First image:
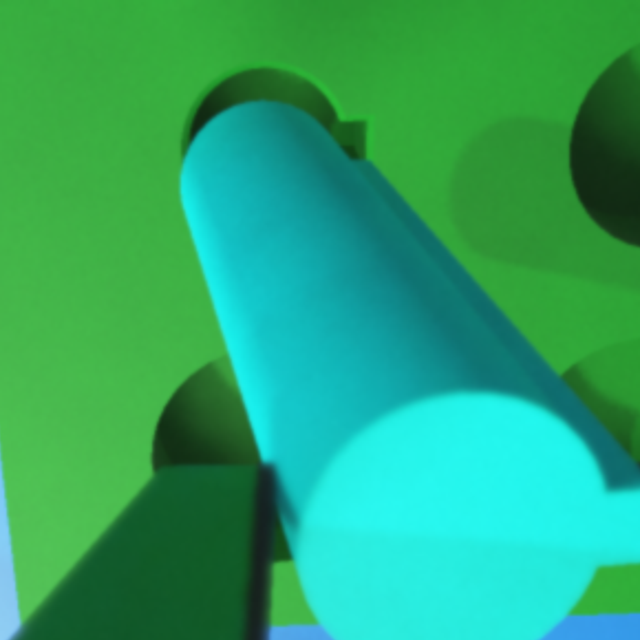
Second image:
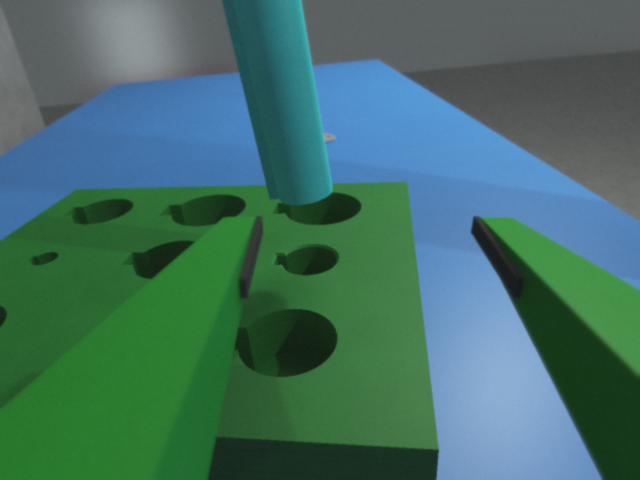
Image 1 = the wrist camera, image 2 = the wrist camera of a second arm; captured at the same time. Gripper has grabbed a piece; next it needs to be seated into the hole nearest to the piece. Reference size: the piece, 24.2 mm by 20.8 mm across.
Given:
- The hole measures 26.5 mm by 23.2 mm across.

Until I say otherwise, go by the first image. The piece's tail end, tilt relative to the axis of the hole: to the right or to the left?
Right
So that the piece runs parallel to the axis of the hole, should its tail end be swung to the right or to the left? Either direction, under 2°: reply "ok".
Left
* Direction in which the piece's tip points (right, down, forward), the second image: [0.17, 0.87, 0.47]
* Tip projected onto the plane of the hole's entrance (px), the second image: (312,261)
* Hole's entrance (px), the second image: (309,258)
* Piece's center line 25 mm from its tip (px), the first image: (292,240)
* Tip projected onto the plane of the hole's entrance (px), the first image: (255,133)
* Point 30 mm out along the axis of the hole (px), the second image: (302,192)
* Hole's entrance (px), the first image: (266,150)
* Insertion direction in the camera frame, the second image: [0.07, 0.87, 0.48]
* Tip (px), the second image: (305,193)
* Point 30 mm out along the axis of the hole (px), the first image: (275,202)
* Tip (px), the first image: (263,185)
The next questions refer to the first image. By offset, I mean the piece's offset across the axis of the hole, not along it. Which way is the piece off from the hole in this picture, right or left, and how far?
Left, 1.6 mm
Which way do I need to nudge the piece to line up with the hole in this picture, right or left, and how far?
Right, 1.6 mm
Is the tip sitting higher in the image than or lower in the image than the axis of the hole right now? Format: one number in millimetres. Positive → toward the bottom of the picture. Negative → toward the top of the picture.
-2.5
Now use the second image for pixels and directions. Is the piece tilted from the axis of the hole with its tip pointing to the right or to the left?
Right
